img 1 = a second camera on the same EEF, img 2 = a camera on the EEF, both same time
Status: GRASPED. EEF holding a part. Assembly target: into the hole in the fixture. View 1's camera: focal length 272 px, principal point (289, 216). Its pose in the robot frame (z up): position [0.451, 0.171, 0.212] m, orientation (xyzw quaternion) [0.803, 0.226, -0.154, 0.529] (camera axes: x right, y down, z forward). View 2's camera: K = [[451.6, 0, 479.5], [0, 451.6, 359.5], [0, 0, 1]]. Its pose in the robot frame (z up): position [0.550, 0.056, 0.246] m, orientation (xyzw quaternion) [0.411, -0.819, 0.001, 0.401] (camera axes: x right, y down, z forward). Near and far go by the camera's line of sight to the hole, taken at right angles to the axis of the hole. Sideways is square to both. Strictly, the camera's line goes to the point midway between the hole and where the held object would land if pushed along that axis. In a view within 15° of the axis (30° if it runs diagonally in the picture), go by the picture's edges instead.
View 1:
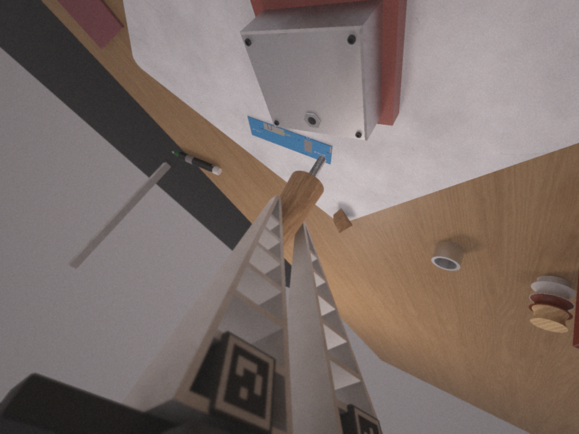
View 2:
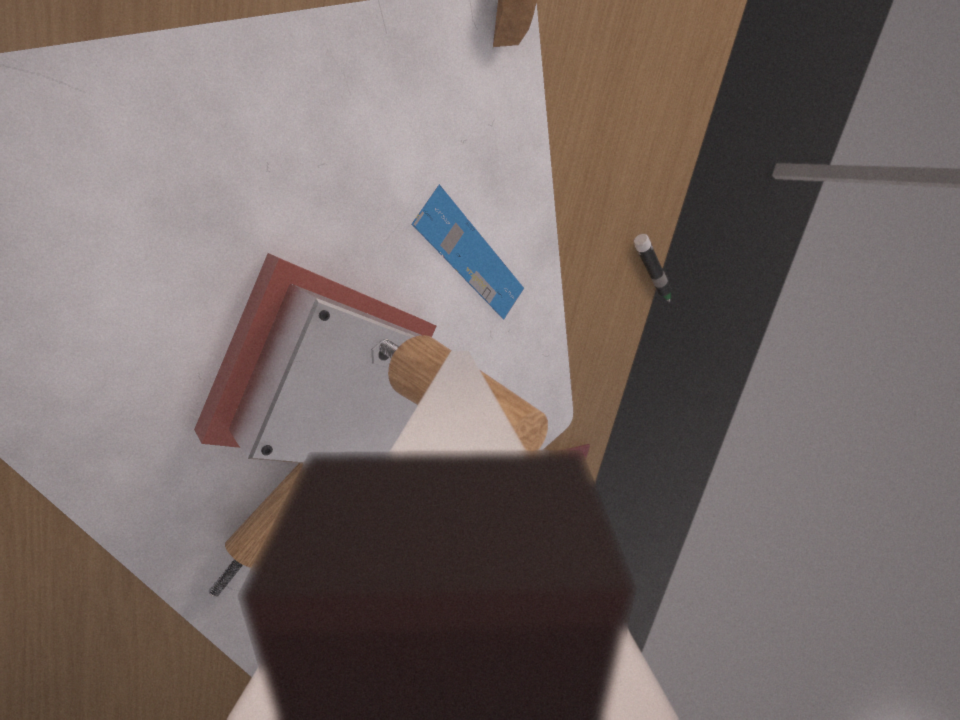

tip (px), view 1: (322, 158)
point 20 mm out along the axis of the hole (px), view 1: (299, 139)
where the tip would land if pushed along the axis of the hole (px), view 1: (339, 132)
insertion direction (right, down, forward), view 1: [0.49, -0.78, 0.39]
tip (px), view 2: (385, 346)
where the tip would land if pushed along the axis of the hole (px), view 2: (353, 327)
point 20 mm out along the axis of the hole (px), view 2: (407, 368)
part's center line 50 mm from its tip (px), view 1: (287, 215)
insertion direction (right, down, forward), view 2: [-0.66, -0.33, 0.68]
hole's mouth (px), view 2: (384, 353)
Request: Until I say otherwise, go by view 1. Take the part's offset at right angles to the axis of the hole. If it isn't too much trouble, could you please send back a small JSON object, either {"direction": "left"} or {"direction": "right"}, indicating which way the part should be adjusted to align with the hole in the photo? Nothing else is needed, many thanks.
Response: {"direction": "left"}
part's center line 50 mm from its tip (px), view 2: (461, 394)
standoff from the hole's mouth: 27.3 mm
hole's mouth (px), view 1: (311, 120)
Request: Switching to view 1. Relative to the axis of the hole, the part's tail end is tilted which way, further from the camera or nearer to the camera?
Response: nearer
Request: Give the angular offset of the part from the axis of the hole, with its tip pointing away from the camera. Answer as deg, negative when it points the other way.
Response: 2
